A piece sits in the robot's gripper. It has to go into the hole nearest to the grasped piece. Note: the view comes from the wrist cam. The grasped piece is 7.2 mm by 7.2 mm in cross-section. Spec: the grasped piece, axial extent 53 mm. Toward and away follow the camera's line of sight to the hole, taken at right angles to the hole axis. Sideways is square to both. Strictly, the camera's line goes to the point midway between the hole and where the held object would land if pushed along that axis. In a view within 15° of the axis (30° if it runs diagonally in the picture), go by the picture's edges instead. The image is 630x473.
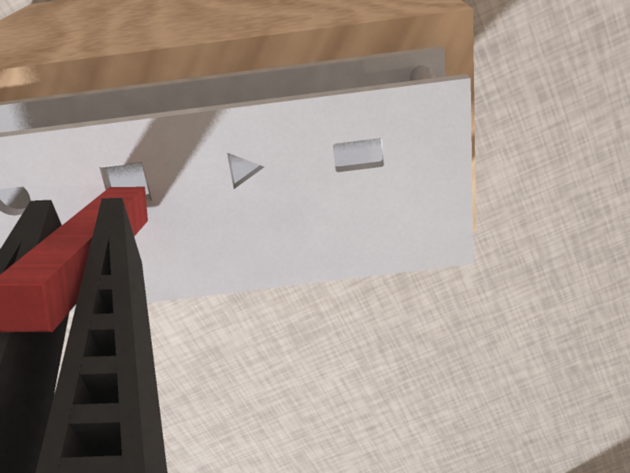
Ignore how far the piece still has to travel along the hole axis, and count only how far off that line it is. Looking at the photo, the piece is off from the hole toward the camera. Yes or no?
No
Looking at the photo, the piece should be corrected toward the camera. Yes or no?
Yes
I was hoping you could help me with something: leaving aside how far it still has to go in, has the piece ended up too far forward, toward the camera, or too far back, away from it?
back
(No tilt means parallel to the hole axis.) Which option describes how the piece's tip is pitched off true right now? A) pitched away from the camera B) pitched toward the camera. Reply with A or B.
A
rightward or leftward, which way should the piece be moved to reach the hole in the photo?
leftward
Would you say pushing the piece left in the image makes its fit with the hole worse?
No
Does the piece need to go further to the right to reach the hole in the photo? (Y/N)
N
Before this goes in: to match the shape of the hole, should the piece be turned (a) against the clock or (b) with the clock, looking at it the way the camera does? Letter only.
a
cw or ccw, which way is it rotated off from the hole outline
cw
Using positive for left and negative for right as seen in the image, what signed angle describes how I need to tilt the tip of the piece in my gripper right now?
7.7°
